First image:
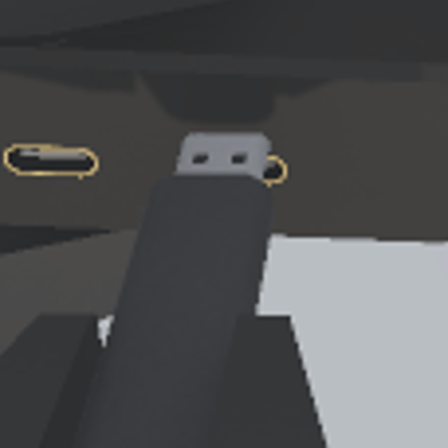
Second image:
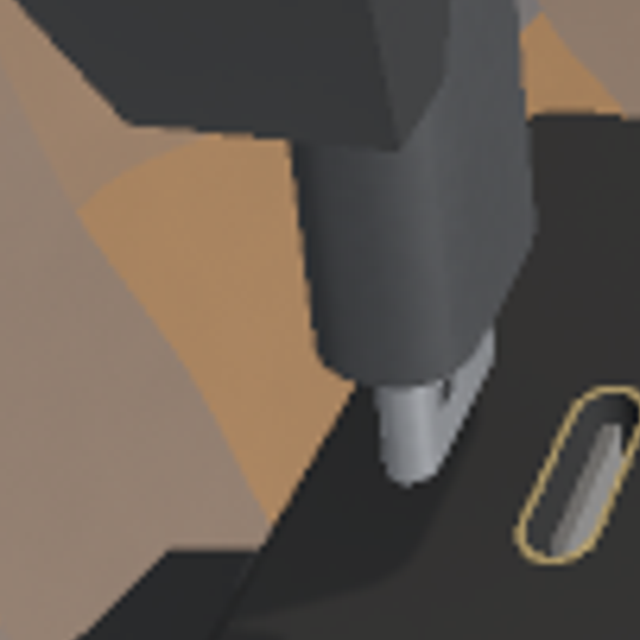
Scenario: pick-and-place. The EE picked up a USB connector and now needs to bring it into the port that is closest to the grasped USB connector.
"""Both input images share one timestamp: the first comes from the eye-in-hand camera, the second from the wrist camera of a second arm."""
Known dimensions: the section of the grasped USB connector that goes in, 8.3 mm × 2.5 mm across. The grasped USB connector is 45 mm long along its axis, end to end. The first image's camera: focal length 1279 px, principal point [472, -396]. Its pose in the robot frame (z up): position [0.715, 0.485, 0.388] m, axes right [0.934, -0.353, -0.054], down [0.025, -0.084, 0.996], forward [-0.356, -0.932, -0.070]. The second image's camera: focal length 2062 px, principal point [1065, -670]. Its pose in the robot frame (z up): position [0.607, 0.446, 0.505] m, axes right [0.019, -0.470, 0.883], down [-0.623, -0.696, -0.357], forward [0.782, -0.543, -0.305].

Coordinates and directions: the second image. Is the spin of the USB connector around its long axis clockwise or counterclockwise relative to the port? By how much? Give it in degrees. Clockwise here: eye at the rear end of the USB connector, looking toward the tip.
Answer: Counterclockwise, 1.5 deg

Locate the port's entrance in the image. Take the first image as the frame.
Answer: [239, 168]

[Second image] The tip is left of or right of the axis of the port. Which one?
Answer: Left

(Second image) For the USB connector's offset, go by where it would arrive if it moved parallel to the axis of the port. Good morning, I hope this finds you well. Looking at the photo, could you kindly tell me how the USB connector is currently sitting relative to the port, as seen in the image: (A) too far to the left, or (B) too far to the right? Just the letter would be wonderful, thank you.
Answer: A

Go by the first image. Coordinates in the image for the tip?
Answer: [227, 141]

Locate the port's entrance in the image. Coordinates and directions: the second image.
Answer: [584, 470]

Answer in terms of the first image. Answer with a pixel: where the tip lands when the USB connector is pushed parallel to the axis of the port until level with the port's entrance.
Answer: [233, 119]

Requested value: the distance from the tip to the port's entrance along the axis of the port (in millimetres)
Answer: 2.9 mm

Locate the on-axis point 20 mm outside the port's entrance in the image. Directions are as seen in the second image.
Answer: [547, 124]

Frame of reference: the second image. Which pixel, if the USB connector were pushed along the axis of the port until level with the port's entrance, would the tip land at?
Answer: [448, 457]

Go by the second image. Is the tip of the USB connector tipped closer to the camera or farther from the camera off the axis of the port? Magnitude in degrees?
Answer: Closer, 0.5 deg

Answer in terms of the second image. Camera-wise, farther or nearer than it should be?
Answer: Farther

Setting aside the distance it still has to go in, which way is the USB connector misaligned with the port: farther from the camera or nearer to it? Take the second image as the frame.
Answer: Farther

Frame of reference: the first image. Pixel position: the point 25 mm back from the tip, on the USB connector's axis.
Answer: [168, 386]

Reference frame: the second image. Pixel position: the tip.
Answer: [442, 411]

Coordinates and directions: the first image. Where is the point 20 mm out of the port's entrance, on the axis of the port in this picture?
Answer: [194, 349]

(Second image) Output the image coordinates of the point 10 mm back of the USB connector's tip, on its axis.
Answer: [424, 238]

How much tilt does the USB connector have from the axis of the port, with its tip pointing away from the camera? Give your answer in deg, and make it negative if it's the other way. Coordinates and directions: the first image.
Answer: -0.7
